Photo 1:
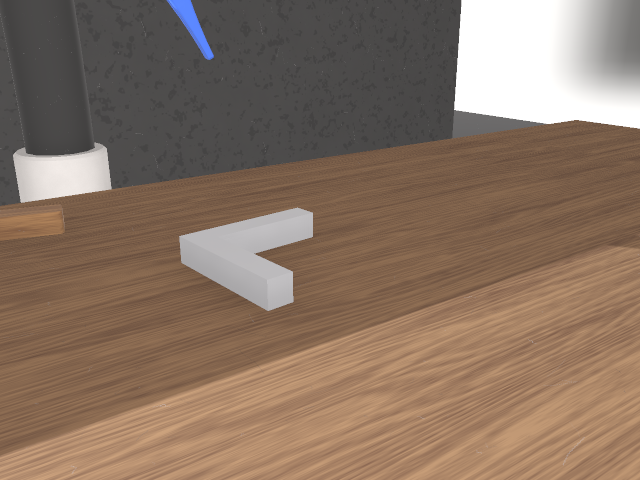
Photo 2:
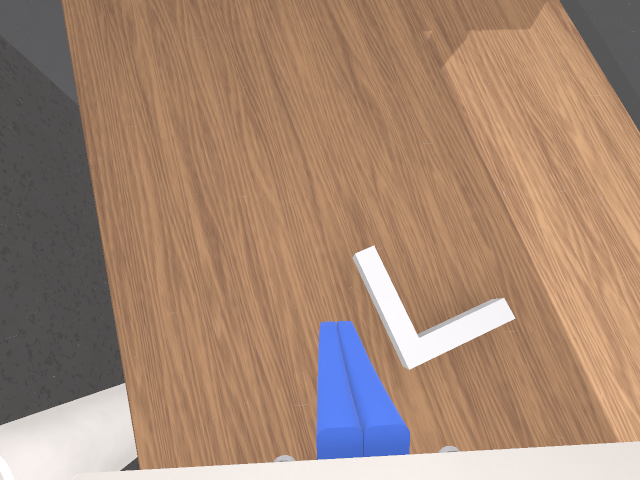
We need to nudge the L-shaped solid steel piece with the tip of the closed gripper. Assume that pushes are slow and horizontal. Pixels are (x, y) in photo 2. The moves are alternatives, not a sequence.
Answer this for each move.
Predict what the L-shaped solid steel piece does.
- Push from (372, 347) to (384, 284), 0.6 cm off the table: It slides, and turns clockwise by about 20° (seen from above).
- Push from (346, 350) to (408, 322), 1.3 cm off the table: It slides along with almost no turn.
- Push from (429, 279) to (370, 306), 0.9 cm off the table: It slides, and turns counterclockwise by about 20° (seen from above).
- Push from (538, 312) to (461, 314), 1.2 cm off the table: It slides along with almost no turn.
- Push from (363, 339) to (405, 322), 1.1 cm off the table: It slides along with almost no turn.
